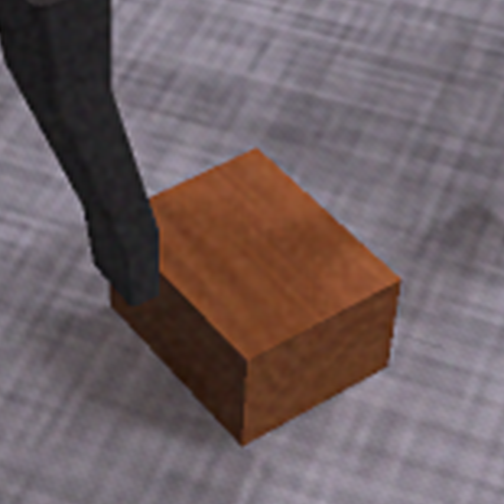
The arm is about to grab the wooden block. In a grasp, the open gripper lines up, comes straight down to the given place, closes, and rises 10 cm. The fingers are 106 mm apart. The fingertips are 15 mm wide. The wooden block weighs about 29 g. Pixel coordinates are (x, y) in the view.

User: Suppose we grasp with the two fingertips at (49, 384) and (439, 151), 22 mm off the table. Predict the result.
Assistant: It's held firmly, and lifts cleanly.
